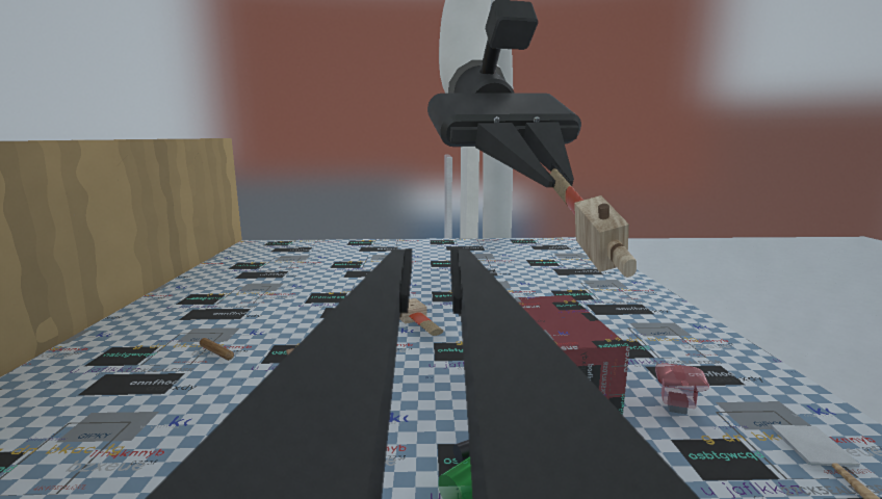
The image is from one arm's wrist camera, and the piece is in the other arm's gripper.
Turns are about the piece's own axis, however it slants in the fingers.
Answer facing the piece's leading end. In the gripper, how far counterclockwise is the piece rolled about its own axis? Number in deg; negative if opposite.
15
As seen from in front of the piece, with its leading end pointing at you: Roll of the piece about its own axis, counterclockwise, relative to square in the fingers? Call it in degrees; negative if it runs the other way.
15
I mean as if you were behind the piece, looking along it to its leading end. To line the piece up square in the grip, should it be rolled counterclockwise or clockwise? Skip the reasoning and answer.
counterclockwise
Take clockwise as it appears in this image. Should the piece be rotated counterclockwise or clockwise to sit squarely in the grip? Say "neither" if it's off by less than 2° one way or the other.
clockwise
